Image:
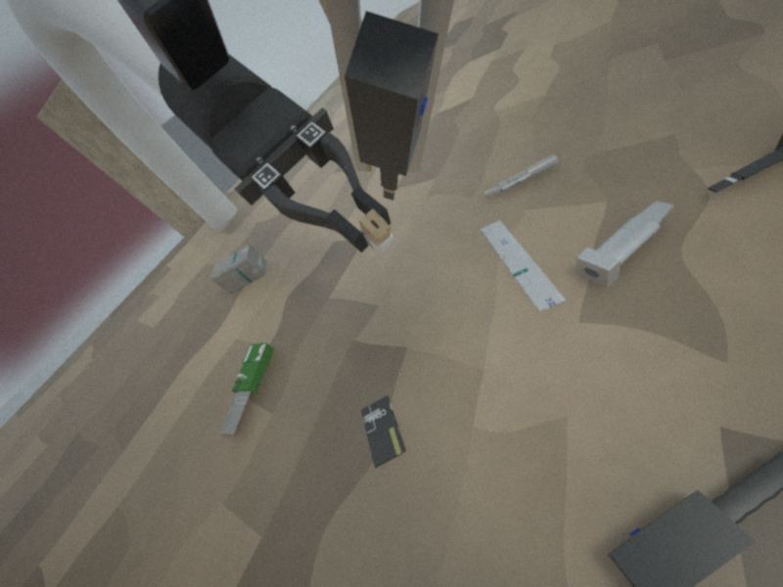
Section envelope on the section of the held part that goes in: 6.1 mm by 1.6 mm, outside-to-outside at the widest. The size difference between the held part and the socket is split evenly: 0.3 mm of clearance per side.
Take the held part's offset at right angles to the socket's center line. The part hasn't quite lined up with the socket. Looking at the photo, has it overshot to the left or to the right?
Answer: It has overshot to the right.
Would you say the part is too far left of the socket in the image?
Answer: No
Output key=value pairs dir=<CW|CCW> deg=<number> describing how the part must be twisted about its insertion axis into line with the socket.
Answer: dir=CW deg=30
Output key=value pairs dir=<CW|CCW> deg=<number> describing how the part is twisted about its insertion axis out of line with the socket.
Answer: dir=CCW deg=30
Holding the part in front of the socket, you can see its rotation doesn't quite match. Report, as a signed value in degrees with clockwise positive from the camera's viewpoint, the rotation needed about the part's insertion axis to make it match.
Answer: +30 degrees
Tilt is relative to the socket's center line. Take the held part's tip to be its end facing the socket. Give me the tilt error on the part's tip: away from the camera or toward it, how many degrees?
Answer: Away from the camera, 4°
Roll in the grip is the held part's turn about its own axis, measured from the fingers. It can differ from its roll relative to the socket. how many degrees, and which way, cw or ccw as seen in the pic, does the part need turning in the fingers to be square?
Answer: 17° ccw
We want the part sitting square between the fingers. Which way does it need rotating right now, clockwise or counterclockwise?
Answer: It needs rotating counterclockwise, by 17°.
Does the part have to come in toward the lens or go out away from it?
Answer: in
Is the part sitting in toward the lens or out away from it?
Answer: out
